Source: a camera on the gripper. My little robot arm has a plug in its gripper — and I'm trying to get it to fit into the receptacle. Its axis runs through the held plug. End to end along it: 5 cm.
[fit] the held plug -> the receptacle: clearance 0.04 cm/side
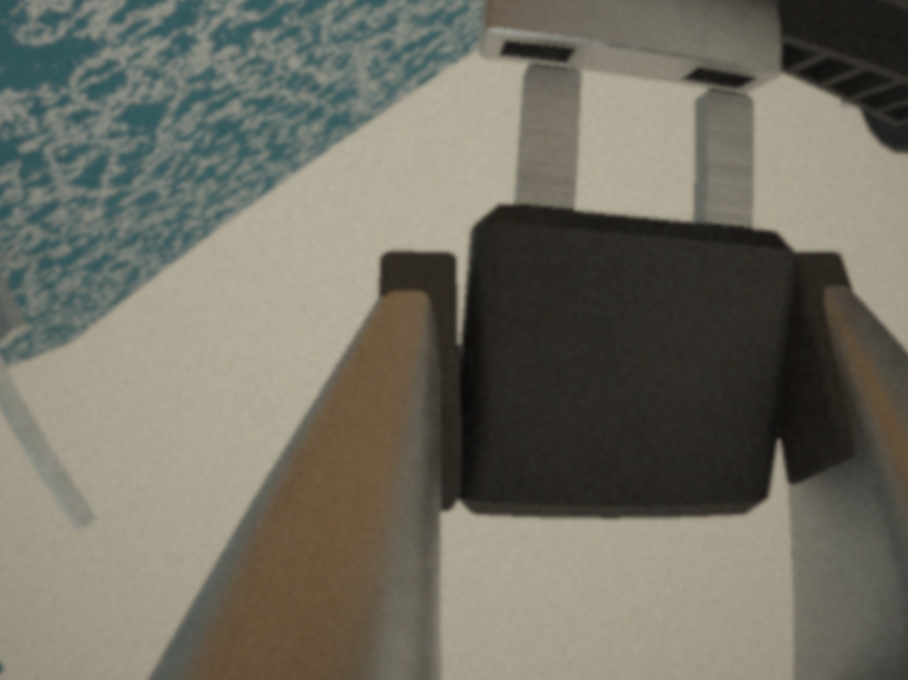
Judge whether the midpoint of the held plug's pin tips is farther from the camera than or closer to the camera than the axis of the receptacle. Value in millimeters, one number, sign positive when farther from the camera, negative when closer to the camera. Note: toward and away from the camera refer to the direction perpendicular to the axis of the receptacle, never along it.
4.3
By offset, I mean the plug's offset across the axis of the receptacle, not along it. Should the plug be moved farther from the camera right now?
No
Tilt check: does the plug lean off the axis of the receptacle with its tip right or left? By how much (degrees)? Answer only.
left, 1 degree
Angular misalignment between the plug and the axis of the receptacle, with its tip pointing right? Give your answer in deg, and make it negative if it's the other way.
-1
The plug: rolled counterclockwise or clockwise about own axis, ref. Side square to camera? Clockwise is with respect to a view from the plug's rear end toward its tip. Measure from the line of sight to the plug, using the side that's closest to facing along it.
clockwise
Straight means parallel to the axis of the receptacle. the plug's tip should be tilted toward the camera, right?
yes
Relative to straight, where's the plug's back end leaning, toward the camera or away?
It's leaning toward the camera.
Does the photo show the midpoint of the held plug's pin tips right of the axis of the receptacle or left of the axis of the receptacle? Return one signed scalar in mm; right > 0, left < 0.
1.2
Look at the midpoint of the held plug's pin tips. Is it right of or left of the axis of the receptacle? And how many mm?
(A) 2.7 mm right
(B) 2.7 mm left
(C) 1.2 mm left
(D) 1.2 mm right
D
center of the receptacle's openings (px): (631, 64)
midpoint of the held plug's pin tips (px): (641, 82)
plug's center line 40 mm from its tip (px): (619, 424)
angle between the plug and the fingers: 29 degrees
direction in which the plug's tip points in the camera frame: [0.09, -0.99, 0.09]
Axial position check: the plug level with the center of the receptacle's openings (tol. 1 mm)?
yes
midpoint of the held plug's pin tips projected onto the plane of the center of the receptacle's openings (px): (641, 76)
